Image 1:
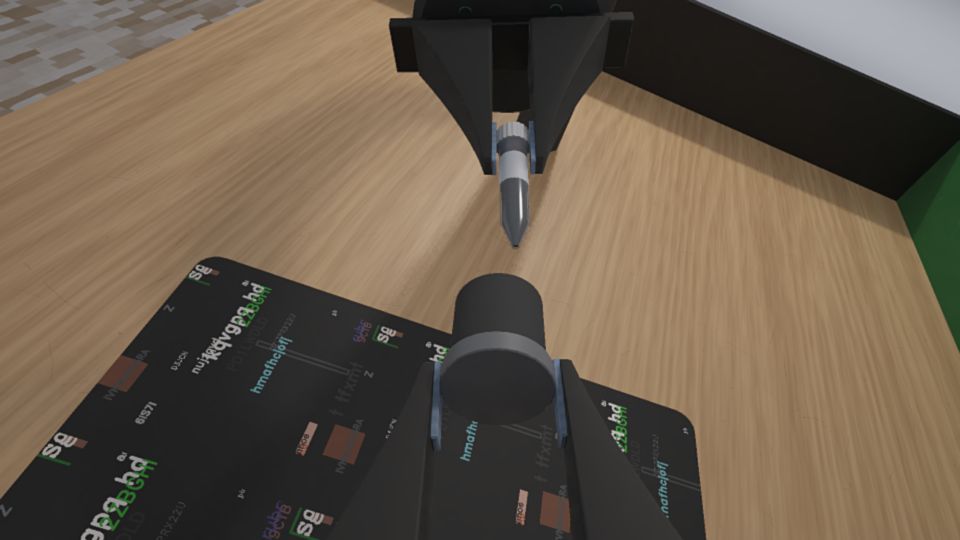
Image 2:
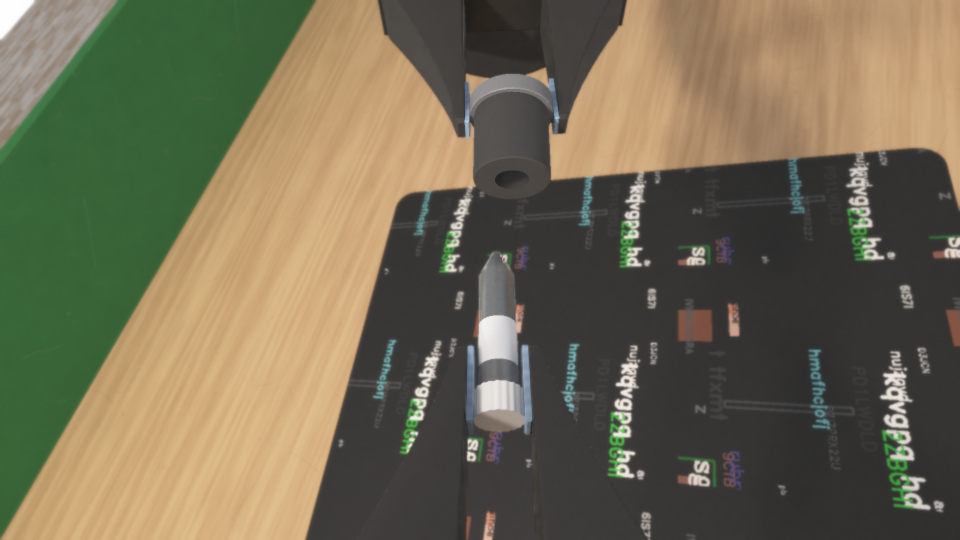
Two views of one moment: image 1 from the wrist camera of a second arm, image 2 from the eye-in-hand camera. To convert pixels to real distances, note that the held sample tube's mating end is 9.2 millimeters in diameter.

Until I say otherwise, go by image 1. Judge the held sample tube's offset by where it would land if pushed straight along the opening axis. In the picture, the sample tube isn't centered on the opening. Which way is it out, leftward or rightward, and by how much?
Rightward, 4.6 mm

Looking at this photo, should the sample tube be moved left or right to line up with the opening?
It should be moved left.

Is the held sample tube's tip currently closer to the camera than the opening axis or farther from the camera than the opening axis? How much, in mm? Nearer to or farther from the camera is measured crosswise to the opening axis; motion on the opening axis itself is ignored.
closer, 1.6 mm

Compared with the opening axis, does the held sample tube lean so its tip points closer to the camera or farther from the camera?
farther

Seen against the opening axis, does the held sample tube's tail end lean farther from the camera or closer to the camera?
closer

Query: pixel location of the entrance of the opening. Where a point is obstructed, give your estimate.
[498, 306]

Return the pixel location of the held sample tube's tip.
[515, 247]

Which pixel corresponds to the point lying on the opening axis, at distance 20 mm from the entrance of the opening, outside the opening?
[499, 260]

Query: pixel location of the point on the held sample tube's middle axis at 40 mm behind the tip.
[513, 152]

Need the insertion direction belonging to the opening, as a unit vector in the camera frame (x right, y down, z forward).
[-0.04, 0.62, -0.79]

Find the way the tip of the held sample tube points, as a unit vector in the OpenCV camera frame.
[-0.01, 0.82, -0.58]

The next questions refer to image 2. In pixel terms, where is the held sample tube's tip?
[496, 253]

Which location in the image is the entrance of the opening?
[512, 179]

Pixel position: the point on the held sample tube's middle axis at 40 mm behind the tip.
[498, 385]

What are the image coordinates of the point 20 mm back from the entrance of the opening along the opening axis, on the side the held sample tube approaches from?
[512, 241]

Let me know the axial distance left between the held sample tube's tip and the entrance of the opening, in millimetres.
24.4 mm

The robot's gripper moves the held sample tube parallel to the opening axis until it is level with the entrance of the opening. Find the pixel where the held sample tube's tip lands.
[496, 177]

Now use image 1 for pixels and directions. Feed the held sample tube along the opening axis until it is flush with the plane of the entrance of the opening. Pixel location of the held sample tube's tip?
[516, 301]

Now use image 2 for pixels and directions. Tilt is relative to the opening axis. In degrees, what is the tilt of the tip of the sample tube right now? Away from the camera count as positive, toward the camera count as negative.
+16.7°

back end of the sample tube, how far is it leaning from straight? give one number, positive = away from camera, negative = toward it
-16.7°

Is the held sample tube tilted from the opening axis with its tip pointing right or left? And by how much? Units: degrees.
left, 1.0 degrees
